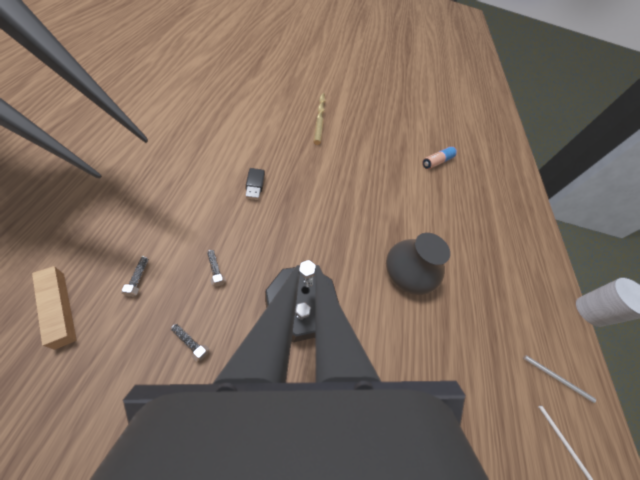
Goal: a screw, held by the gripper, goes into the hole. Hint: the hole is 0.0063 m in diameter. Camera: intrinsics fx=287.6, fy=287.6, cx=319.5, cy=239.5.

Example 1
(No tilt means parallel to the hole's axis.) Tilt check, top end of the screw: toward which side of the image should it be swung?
Right

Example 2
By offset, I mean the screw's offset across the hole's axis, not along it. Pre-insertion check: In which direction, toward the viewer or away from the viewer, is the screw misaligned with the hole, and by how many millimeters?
Toward the viewer, 2 mm

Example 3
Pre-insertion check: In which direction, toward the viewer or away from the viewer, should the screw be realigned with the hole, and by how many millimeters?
Away from the viewer, 2 mm

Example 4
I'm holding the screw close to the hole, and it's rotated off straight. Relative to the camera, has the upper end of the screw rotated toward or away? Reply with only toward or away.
toward
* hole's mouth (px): (305, 290)
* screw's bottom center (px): (308, 283)
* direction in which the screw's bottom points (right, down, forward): [-0.01, 0.44, 0.90]
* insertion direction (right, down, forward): [-0.18, 0.53, 0.83]
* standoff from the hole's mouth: 18 mm
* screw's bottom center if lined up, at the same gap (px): (309, 279)
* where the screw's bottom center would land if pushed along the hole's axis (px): (305, 293)
